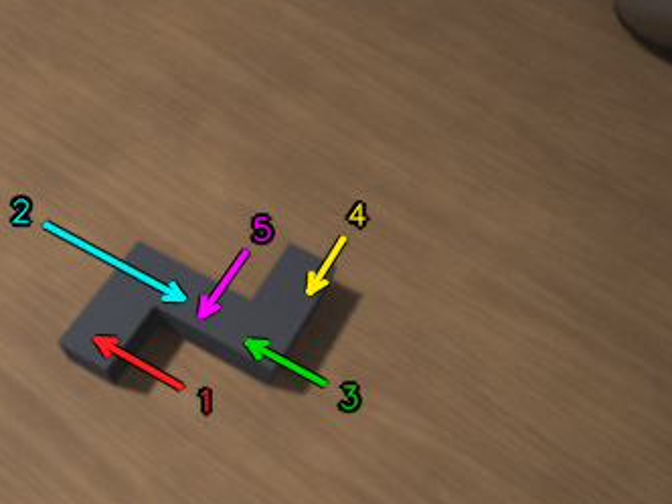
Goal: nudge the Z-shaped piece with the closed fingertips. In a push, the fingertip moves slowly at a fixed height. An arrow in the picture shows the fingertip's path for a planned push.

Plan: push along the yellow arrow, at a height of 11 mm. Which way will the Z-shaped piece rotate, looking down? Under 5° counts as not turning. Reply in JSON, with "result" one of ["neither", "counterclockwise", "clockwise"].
{"result": "clockwise"}
